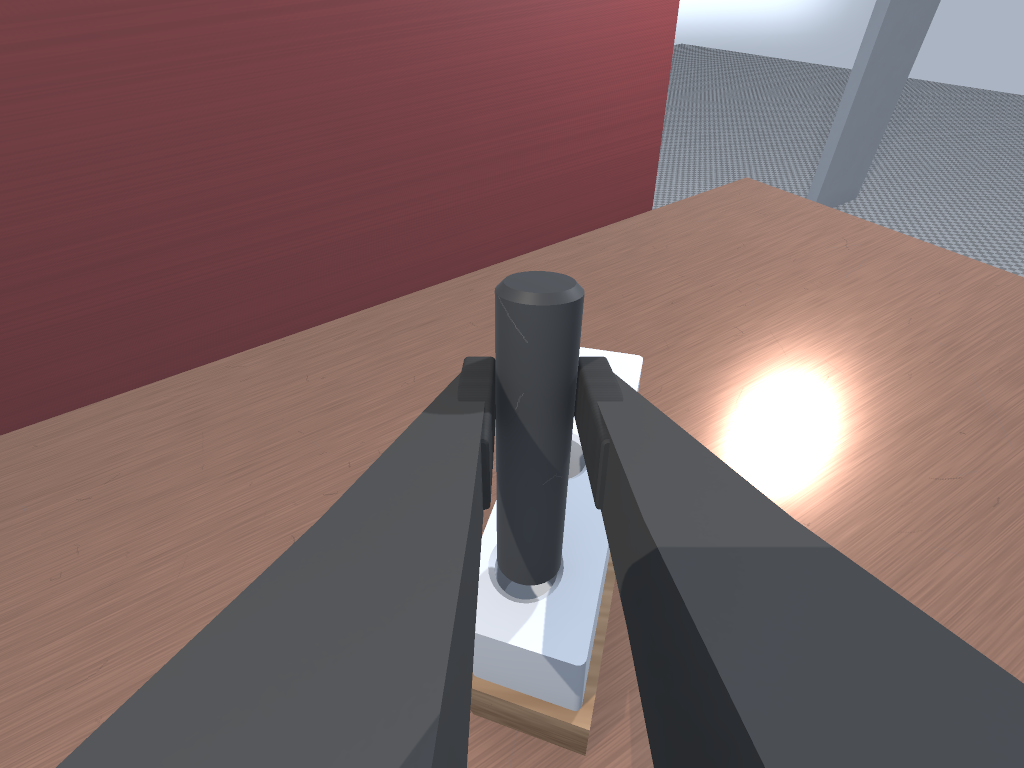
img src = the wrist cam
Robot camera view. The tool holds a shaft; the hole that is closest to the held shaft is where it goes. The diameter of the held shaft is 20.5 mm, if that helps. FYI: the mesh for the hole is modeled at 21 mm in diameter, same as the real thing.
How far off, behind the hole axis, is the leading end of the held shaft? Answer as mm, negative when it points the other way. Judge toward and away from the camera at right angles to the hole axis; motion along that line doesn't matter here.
-1
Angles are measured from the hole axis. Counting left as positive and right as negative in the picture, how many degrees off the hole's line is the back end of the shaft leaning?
-5.8°
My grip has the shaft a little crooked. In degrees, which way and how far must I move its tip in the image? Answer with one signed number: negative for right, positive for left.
-5.8°
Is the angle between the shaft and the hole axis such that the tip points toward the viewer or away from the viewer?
Toward
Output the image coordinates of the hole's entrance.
(525, 564)
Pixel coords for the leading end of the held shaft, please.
(528, 562)
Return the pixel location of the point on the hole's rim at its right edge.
(557, 561)
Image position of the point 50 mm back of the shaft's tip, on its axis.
(533, 435)
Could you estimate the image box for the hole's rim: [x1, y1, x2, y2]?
[494, 535, 557, 596]
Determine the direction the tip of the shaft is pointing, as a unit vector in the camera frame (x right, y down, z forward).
[-0.01, 0.87, 0.49]
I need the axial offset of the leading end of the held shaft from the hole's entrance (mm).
4 mm
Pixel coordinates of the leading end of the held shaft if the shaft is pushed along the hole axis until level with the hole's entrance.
(529, 567)
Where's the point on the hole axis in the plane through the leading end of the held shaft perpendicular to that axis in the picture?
(525, 559)
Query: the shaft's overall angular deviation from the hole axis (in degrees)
15.0 degrees
